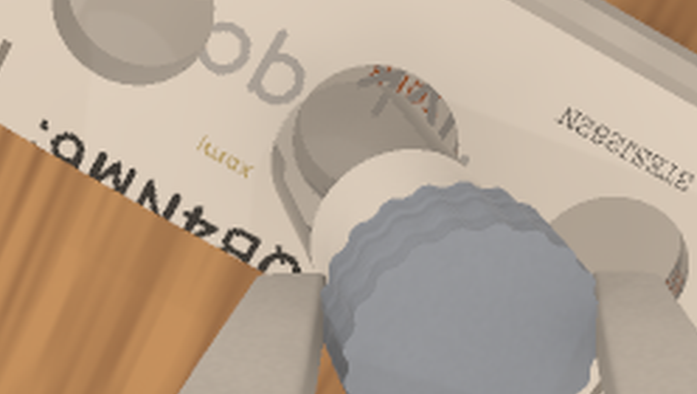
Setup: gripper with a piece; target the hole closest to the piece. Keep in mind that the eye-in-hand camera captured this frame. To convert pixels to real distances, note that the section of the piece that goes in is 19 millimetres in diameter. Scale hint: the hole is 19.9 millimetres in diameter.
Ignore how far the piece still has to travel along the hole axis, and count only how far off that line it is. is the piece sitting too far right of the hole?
no
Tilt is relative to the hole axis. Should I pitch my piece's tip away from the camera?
No.
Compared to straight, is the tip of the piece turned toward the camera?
No
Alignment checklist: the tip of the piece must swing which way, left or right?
right
